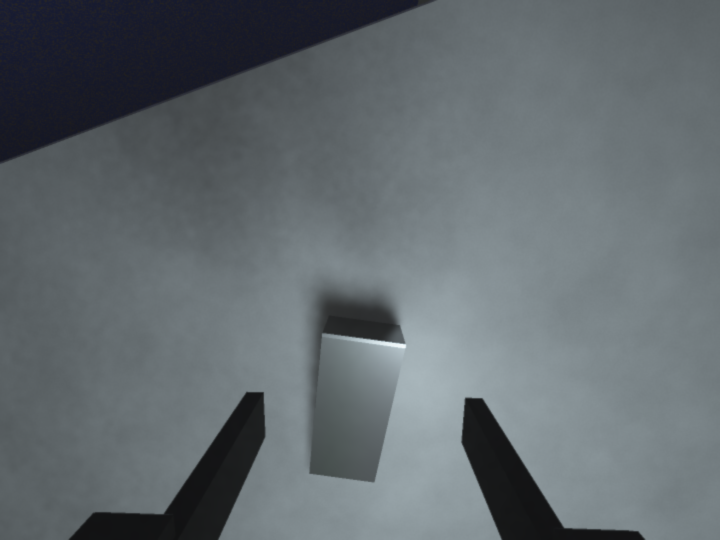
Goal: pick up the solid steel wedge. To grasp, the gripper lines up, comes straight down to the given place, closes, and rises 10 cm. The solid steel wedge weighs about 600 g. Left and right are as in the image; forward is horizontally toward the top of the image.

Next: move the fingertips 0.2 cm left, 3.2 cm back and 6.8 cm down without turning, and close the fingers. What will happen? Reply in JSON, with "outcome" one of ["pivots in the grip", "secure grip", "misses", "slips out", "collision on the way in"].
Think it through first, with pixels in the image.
Open fingertips: (300, 388) and (421, 391)
Their height above the table: 0.6 cm
Way in: clear.
The fingers overlap it by 1.5 cm from their tips.
Width at the pads: 4.5 cm
Once gripped, the pads press on it about 5° from head-on.
Weight: about 600 g
Center of mass: (355, 388), 0.3 cm horizontally from the middle of where it's gripped
The pads can hold that.
Answer: {"outcome": "secure grip"}
